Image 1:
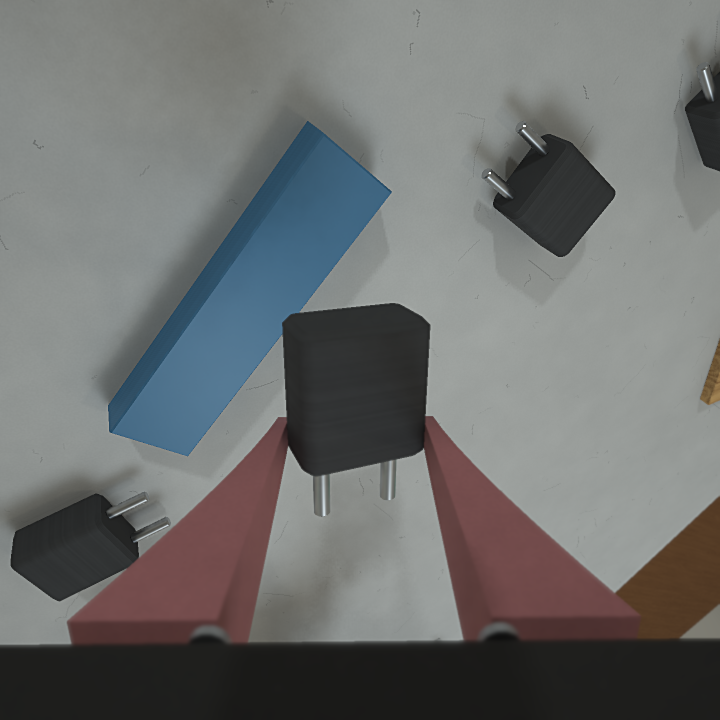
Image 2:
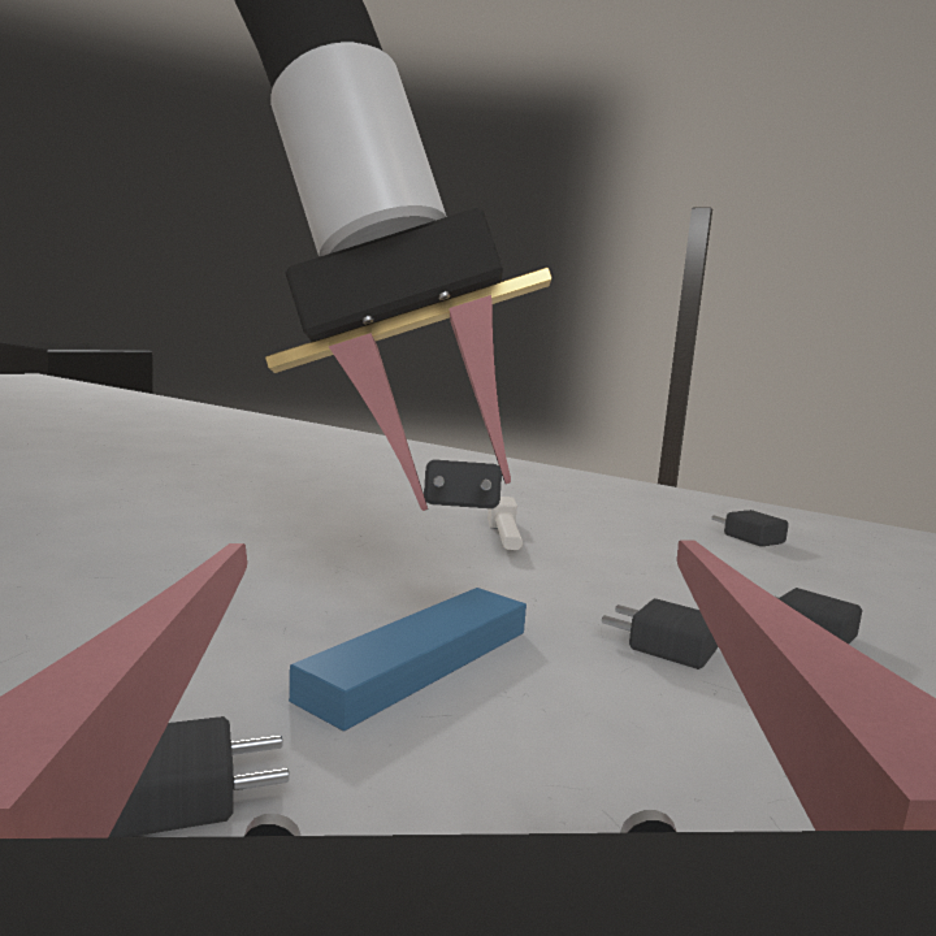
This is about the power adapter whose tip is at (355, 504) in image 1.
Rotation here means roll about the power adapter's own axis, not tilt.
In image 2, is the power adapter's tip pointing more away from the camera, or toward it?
Toward
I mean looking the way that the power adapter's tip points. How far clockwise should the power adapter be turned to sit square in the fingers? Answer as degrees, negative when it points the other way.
22
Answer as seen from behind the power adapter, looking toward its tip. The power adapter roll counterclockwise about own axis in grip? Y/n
Yes
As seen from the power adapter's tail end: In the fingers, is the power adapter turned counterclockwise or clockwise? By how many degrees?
Counterclockwise, 22°
